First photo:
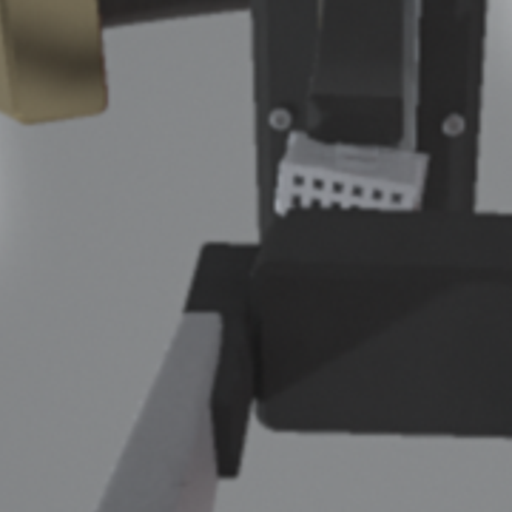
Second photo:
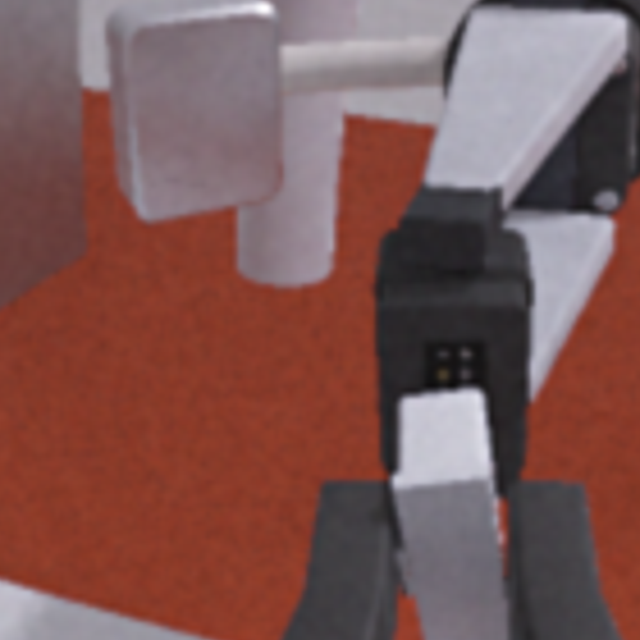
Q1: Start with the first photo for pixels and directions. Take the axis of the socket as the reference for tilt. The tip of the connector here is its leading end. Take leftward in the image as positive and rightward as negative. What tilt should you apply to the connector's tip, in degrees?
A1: -3°
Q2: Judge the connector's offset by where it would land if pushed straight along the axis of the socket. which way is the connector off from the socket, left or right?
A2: left
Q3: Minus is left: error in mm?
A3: -9.4 mm
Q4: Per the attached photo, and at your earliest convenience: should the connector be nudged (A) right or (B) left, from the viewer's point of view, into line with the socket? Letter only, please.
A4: A
